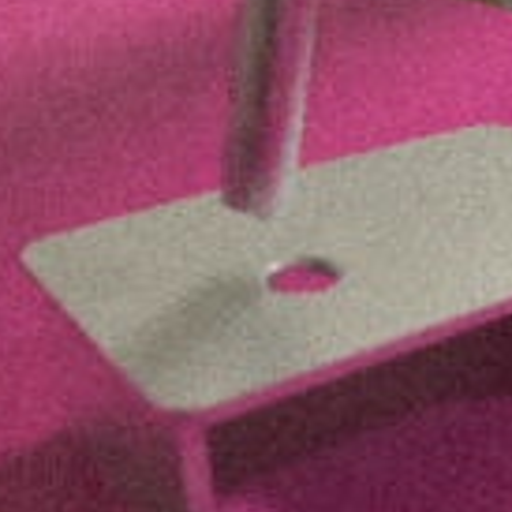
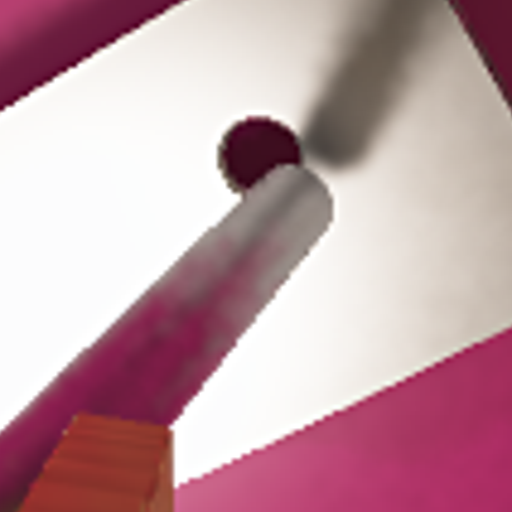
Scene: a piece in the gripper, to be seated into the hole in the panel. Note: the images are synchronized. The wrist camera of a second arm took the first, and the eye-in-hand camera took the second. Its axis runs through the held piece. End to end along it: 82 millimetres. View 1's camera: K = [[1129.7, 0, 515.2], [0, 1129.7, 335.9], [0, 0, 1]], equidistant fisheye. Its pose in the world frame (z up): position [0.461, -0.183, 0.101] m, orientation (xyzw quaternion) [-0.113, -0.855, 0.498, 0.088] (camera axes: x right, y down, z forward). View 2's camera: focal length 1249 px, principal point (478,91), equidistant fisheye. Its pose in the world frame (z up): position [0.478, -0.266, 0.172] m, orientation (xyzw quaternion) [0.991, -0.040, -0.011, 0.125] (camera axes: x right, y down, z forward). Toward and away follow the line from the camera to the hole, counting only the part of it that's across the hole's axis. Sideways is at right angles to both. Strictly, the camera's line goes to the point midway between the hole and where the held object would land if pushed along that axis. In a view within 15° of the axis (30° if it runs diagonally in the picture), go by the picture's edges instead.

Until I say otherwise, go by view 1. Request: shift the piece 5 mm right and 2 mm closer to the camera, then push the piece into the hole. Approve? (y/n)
No. Tilt the piece's back end 8° left, pivoting on its tip. Then make that move, and push it straight in.
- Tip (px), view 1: (255,209)
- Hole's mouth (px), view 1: (302,274)
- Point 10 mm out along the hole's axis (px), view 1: (298,197)
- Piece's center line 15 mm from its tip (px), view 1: (267,88)
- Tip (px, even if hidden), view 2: (296,202)
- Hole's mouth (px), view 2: (261,160)
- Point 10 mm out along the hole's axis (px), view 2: (244,189)
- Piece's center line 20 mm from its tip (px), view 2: (233,271)
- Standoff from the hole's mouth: 8 mm
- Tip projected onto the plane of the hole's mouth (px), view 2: (307,178)
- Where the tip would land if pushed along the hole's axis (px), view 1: (259,269)
